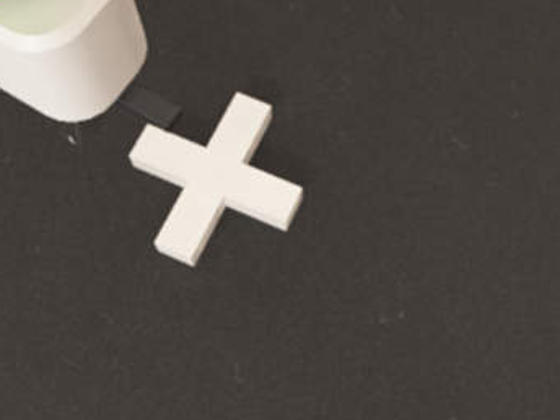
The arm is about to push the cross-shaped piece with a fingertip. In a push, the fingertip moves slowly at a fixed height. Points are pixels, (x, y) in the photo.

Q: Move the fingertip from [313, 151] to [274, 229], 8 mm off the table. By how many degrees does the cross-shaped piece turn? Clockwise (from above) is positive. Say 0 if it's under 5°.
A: 31
